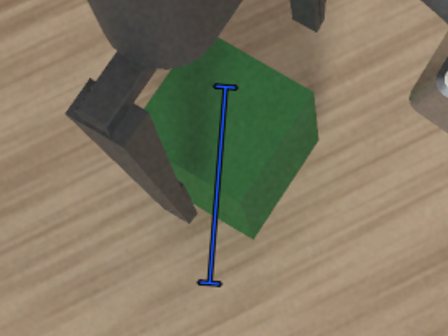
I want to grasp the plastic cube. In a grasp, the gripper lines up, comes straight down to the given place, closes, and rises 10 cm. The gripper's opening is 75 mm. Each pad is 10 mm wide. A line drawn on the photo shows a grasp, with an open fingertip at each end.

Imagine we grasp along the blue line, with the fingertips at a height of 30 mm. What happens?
A finger hits the plastic cube on the way in.
